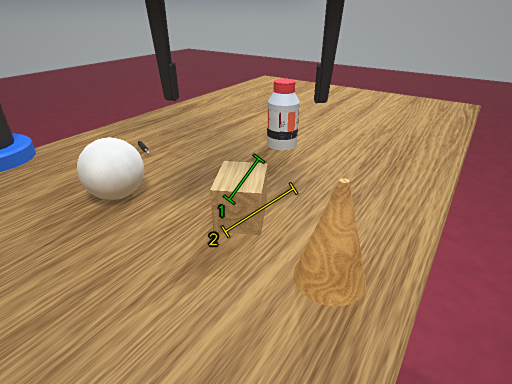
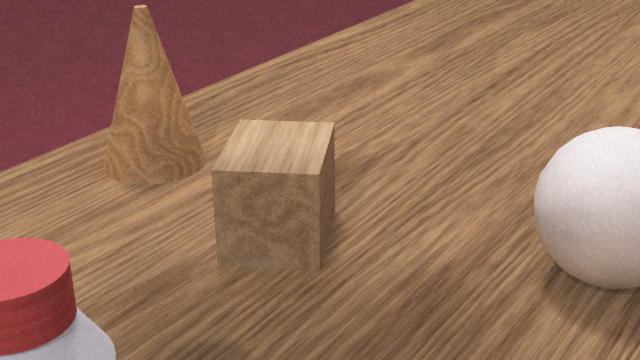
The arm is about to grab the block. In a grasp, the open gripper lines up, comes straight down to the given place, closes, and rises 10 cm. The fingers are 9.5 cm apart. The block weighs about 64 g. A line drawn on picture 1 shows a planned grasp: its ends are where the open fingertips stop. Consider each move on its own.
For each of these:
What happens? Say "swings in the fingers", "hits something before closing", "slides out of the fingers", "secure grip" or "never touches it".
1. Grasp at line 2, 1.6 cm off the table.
slides out of the fingers
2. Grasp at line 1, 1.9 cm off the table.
hits something before closing
